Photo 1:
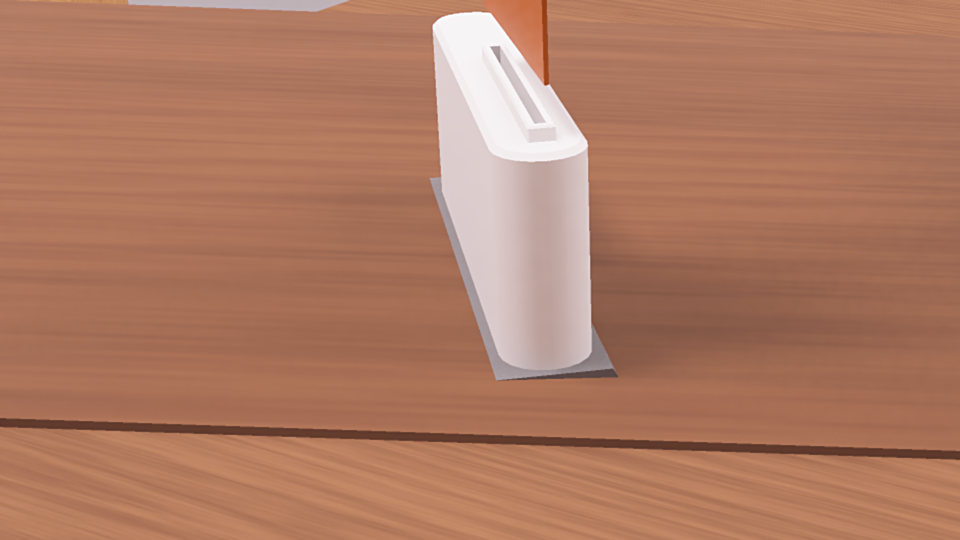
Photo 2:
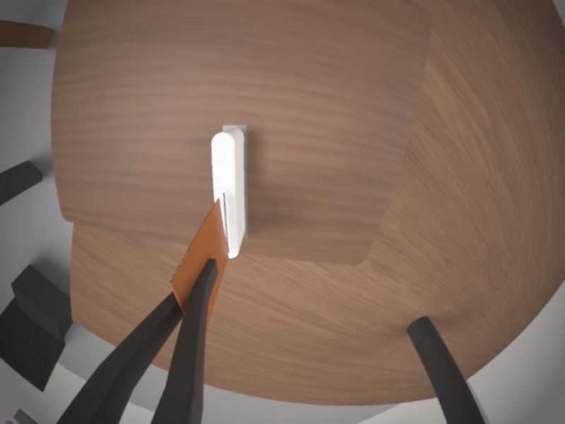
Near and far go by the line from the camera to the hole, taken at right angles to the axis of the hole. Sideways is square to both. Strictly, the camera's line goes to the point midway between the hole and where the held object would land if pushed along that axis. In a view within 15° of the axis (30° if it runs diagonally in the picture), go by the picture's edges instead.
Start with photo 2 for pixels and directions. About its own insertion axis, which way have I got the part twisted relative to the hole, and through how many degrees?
Counterclockwise, through 3.0 degrees.
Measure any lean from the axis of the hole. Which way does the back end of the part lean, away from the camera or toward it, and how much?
Away from the camera, 2.3 degrees.
